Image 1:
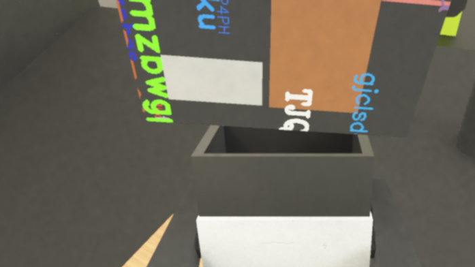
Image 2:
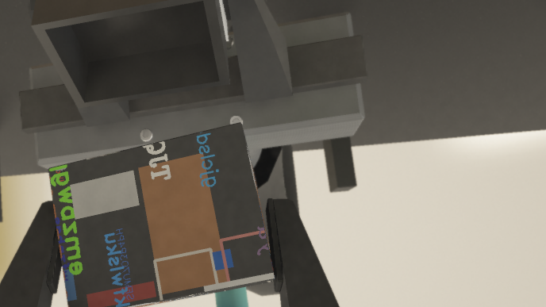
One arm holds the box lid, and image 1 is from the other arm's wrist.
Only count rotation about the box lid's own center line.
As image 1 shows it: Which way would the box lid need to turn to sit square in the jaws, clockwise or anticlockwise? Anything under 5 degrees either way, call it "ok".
Clockwise
